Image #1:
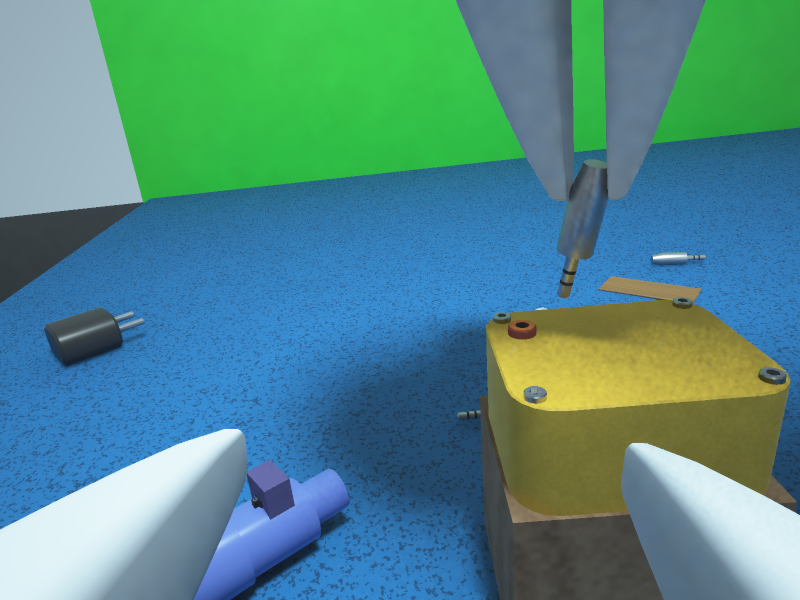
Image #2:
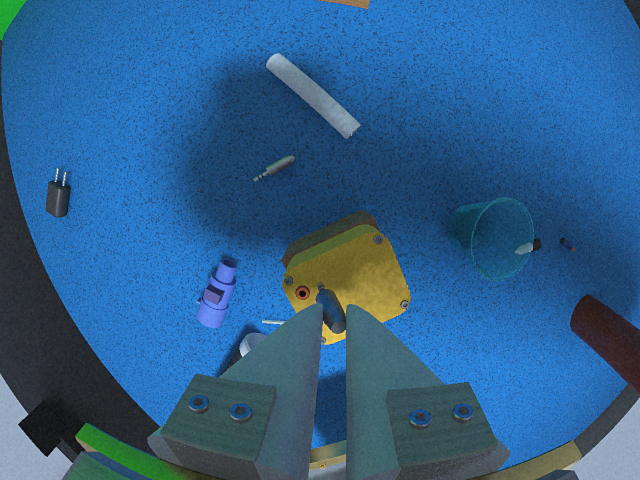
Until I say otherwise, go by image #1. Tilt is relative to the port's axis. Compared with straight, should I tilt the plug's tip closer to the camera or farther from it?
Closer to the camera.
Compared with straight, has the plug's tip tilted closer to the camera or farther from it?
Farther from the camera.
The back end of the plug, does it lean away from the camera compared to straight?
No
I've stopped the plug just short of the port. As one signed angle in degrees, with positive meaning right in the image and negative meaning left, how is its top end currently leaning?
10.6°
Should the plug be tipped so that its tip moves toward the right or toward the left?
Its tip should move toward the right.
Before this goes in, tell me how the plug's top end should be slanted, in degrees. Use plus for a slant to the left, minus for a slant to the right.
+10.6°
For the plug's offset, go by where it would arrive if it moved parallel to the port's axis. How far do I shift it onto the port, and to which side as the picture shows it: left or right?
10.8 mm to the left
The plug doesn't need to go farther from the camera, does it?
No, it doesn't.
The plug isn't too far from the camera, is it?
Yes, it is.
